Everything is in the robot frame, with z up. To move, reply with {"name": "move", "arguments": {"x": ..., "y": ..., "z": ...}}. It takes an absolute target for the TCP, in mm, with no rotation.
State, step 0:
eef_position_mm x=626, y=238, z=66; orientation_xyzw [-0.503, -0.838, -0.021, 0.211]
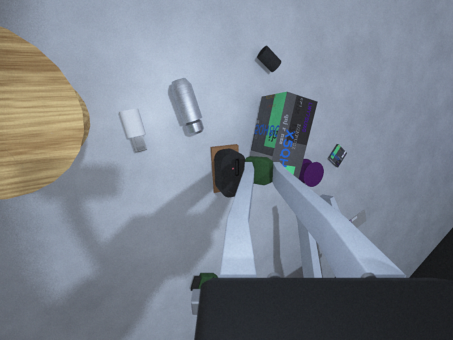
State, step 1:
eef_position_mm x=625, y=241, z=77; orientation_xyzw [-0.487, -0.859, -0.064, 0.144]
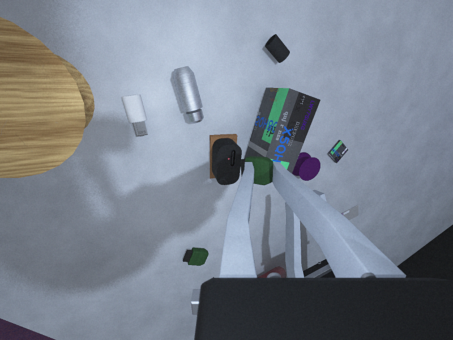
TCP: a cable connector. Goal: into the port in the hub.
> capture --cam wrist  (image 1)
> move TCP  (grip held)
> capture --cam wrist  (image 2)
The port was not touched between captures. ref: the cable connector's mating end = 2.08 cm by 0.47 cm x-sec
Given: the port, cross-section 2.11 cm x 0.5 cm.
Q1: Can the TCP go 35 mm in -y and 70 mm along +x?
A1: {"name": "move", "arguments": {"x": 695, "y": 206, "z": 77}}
